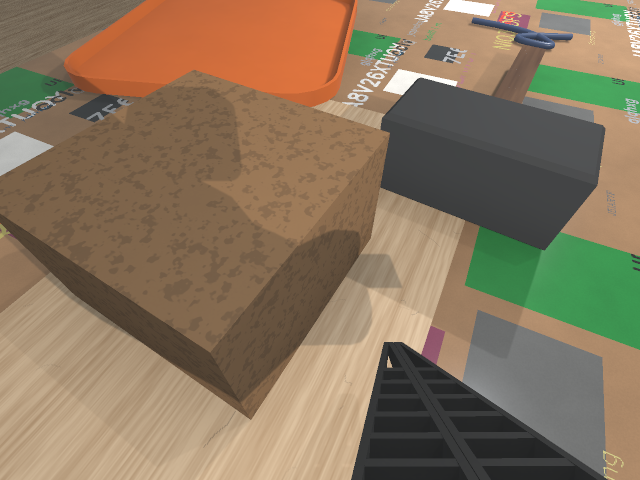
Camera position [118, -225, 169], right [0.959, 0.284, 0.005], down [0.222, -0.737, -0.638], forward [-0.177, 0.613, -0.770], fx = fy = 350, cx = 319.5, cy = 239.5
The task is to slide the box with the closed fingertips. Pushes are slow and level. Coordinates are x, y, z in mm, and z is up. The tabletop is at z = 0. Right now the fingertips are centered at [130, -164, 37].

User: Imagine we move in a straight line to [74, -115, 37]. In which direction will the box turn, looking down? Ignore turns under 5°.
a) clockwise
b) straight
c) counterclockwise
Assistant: c
